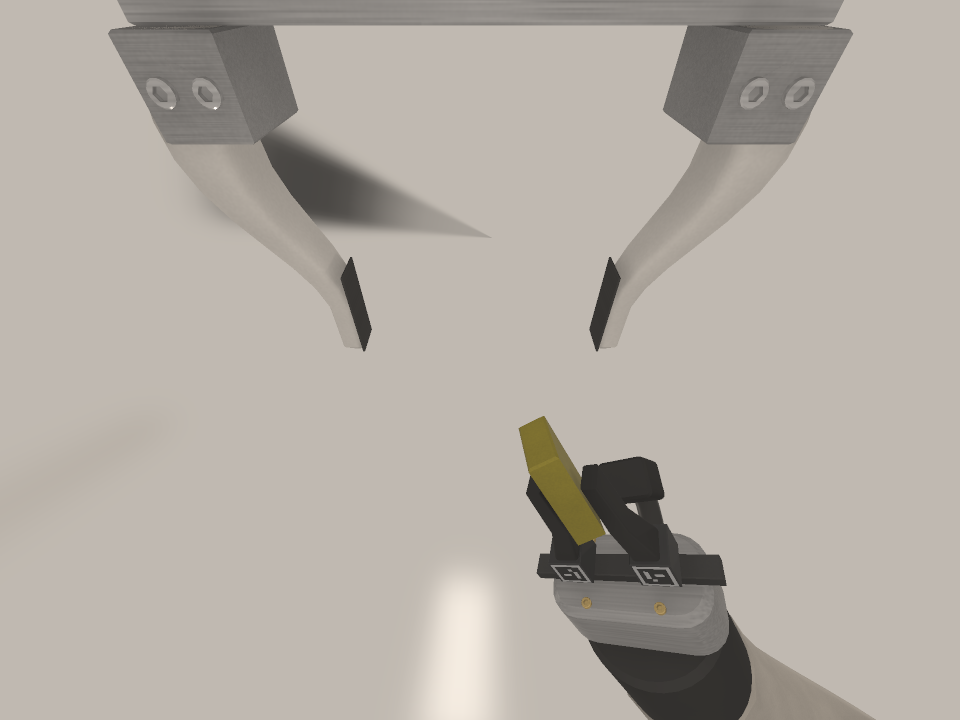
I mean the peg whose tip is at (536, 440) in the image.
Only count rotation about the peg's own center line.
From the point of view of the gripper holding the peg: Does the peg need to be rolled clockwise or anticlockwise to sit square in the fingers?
anticlockwise

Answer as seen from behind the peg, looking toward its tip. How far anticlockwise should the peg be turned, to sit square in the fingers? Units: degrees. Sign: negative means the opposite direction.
+23

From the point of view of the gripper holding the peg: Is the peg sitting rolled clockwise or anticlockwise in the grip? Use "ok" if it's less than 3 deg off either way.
clockwise

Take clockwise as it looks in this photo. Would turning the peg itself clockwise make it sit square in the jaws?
yes
